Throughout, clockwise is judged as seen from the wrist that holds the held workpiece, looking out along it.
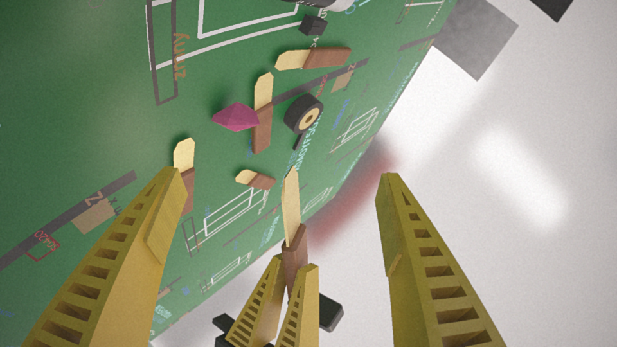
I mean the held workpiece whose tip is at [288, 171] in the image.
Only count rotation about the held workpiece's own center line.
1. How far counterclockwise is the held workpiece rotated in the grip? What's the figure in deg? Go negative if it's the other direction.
-18.0
